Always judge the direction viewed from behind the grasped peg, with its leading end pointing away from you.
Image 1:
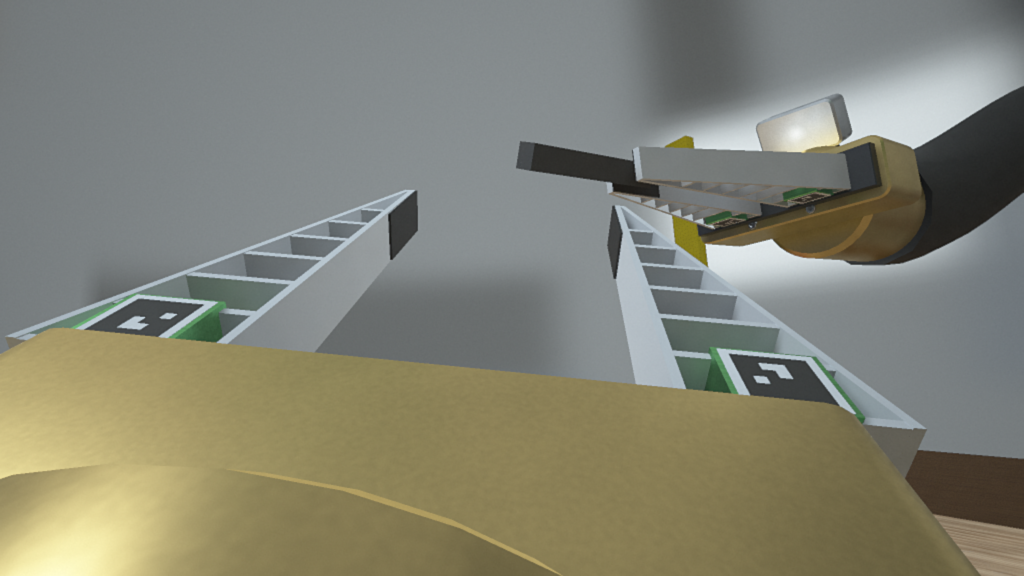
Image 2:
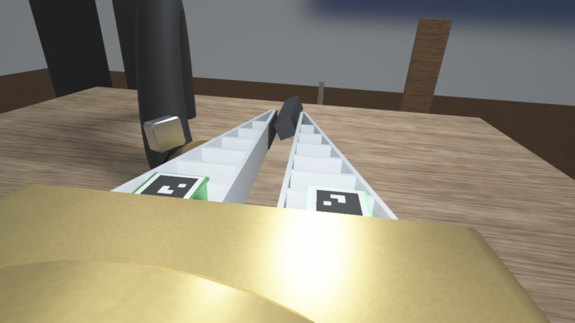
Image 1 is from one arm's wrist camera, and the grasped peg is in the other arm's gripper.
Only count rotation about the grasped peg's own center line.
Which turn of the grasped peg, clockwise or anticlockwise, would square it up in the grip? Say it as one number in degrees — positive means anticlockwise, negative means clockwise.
-25
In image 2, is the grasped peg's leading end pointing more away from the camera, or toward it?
Away
